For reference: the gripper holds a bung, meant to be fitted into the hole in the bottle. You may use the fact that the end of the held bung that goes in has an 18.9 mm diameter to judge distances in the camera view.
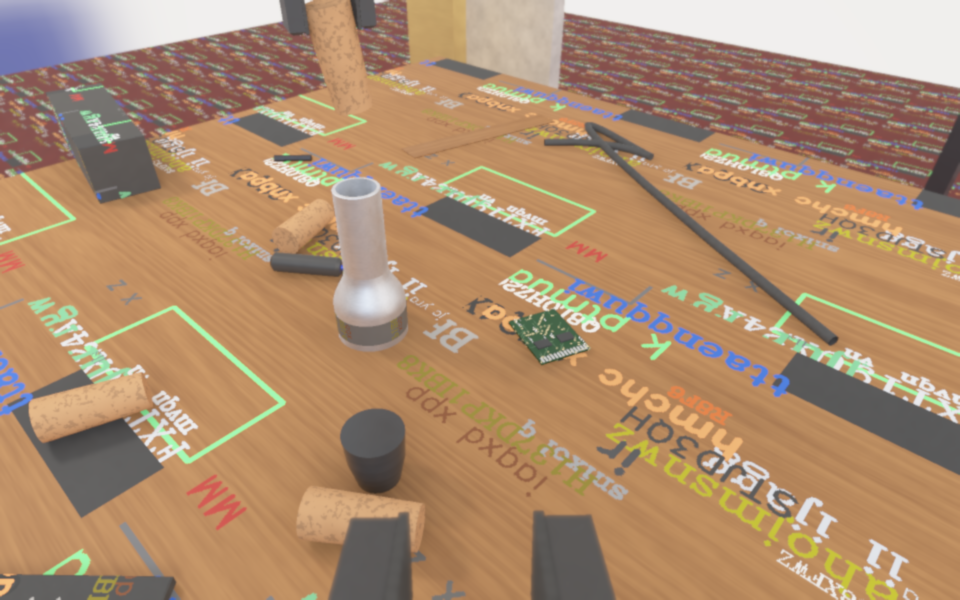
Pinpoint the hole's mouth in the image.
(356, 187)
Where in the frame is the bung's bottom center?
(354, 107)
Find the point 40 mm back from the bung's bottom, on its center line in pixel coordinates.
(328, 14)
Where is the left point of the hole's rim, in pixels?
(335, 189)
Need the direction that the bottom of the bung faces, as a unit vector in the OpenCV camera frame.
[0.14, 0.76, 0.63]
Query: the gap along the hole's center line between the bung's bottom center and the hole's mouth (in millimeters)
35.3 mm
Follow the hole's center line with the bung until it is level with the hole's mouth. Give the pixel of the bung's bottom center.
(362, 178)
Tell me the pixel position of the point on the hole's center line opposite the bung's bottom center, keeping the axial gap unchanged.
(347, 114)
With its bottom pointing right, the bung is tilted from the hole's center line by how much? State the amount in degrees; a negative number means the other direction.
9
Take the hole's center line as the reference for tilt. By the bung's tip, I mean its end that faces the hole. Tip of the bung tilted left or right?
Right
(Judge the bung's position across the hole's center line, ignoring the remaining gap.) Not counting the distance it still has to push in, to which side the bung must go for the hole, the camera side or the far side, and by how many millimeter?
To the camera side, 9.5 mm.
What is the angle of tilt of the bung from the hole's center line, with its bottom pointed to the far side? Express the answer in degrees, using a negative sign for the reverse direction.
1
